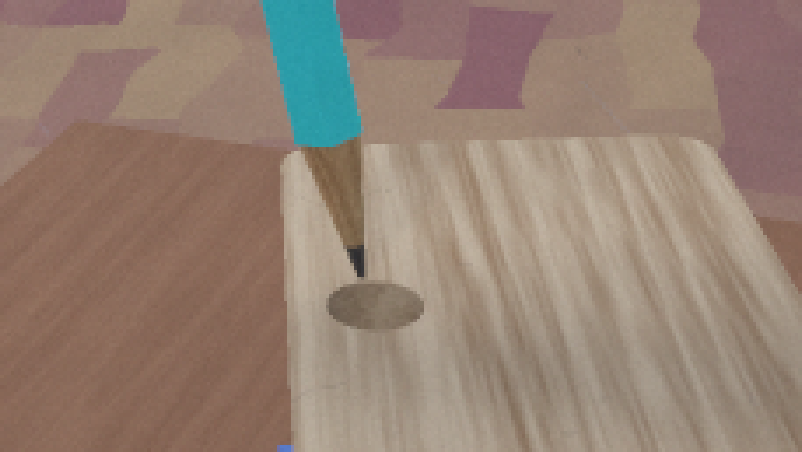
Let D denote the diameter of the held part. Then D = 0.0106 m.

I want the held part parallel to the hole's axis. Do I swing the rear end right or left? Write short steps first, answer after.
Lower end at (361, 277)
30 mm back along its center line: (319, 95)
If it were straight, that would be at (354, 89)
The difference has a component of 35.1 px left
At about 7.44 px/mm, that's 35.1 / 7.44 = 4.7 mm
Its rear end leans asin(4.7 / 30) = 9° that way, so its lower end points right
Answer: right

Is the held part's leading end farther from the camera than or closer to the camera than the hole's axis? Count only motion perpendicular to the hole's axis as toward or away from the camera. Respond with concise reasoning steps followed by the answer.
Lower end at (361, 277), hole at (374, 305)
Gap along the axis ≈ 0.2 mm
Pushed straight in, it lands at (362, 278)
Its miss has a component of 26.7 px farther from the camera
Scale that way ≈ 3.63 px/mm
Offset = 26.7 / 3.63 = 7.4 mm
Answer: farther
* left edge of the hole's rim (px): (326, 304)
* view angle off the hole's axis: 59°
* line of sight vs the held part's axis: 58°
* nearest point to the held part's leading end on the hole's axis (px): (374, 304)
